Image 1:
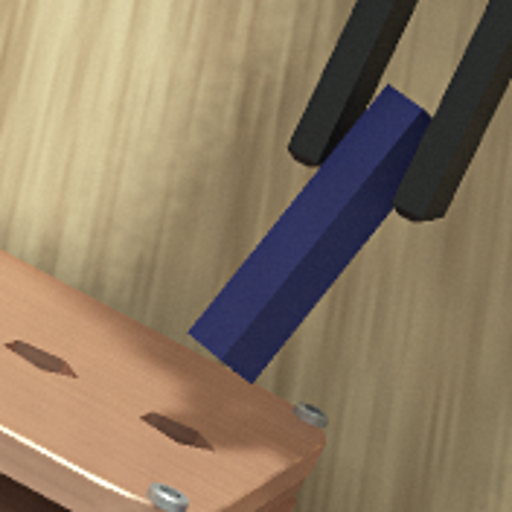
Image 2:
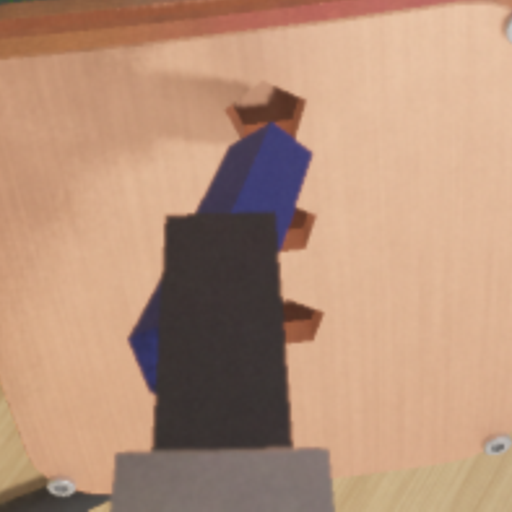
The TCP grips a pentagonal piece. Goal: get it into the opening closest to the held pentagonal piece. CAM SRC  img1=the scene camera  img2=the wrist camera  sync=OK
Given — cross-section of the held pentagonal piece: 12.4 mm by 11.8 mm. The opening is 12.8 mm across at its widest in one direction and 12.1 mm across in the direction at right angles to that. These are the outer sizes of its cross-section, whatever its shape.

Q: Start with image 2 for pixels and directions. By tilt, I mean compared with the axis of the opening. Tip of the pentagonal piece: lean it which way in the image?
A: Left

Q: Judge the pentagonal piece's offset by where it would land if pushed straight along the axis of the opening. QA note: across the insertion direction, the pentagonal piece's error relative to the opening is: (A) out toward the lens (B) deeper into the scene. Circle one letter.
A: A

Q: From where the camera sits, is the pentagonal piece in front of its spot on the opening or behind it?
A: in front

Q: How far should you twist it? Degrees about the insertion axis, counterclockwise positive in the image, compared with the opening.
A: +6

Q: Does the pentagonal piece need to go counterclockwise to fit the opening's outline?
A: Yes

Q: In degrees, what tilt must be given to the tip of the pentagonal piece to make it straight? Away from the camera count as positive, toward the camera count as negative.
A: -11°

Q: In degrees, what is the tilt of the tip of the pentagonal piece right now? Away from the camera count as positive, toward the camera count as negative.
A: +11°
